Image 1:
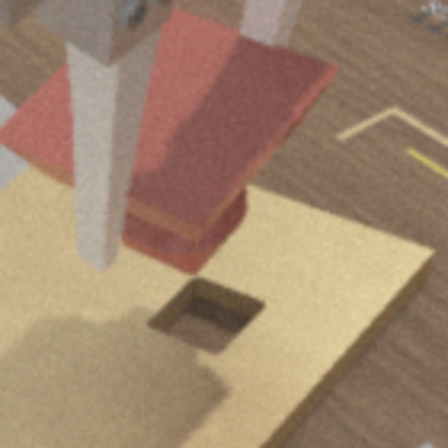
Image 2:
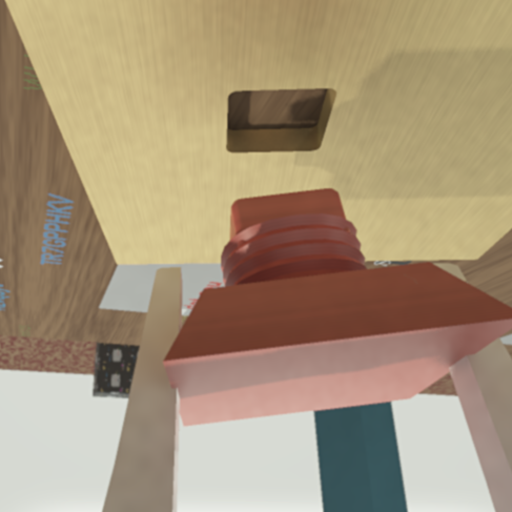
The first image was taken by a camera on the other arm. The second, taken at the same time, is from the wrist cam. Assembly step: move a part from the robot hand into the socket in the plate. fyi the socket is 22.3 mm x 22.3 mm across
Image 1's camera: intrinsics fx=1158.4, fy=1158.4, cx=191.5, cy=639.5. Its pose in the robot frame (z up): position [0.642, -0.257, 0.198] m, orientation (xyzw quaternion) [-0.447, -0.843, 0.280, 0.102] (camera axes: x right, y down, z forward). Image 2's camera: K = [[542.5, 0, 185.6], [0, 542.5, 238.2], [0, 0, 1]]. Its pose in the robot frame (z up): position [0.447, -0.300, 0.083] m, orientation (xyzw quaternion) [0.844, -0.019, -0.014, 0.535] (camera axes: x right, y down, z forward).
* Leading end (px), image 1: (183, 233)
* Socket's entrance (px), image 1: (206, 314)
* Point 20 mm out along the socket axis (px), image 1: (200, 245)
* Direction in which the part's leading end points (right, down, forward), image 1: [0.10, 0.46, 0.88]
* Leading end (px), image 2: (279, 219)
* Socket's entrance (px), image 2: (277, 123)
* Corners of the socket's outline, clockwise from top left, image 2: (228, 91), (338, 87), (319, 151), (226, 153)
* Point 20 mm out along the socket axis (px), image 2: (283, 202)
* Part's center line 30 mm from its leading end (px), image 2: (309, 356)
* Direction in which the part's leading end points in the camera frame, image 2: [-0.11, -0.87, 0.48]
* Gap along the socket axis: 21.3 mm
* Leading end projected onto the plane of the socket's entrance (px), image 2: (272, 137)
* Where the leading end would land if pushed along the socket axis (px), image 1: (190, 306)
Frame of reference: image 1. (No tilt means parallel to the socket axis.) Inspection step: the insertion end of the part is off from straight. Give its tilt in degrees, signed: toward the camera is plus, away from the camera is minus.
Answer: -7°
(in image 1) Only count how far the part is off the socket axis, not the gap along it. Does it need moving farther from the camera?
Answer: No.
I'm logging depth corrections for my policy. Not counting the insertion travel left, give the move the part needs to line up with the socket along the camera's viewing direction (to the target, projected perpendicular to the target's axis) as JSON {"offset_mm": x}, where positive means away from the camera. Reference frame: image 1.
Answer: {"offset_mm": -3.6}
